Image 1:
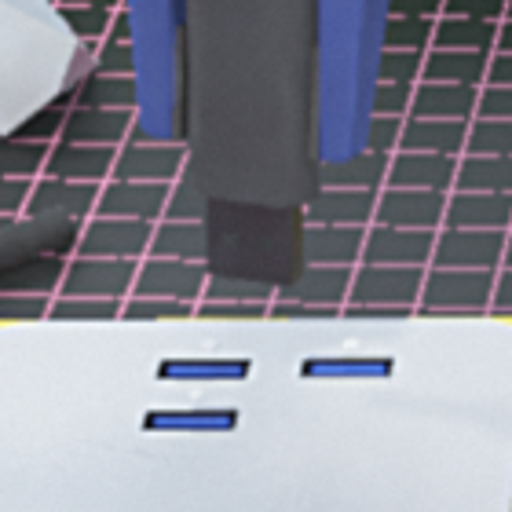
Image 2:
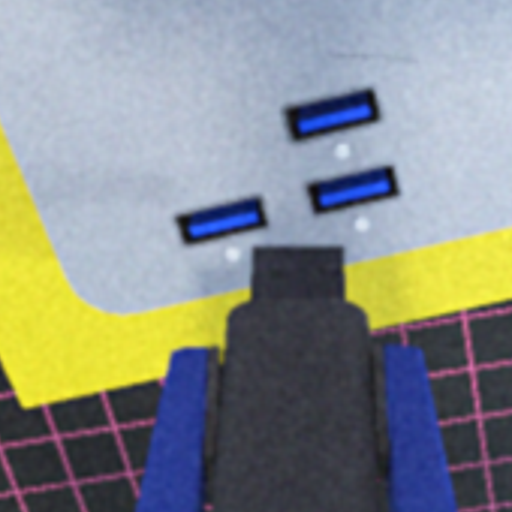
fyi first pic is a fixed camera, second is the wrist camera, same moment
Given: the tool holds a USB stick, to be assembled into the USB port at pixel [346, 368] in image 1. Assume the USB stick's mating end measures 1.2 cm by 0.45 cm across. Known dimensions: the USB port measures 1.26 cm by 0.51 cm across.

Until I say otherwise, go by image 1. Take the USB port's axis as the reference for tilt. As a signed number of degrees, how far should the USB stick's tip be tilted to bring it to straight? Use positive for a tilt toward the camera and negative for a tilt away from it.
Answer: -11°
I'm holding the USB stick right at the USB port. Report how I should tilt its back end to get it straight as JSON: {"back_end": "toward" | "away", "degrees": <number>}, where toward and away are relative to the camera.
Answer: {"back_end": "toward", "degrees": 11}
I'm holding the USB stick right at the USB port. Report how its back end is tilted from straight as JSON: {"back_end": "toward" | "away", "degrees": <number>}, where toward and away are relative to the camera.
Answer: {"back_end": "away", "degrees": 11}
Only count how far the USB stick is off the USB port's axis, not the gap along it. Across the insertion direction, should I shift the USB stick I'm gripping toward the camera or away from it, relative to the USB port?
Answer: I should shift it toward the camera.
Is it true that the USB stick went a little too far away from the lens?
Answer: Yes
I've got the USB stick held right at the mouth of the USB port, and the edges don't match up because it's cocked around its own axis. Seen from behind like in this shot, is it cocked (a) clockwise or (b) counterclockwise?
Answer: a
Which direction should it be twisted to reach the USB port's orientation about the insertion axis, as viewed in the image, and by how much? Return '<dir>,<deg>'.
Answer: counterclockwise,15
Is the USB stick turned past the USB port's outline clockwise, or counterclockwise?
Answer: clockwise
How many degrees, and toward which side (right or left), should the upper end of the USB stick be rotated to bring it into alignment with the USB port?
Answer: 6° to the left
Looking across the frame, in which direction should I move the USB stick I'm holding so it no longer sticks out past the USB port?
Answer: To the right.
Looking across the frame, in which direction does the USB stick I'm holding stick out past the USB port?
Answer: To the left.
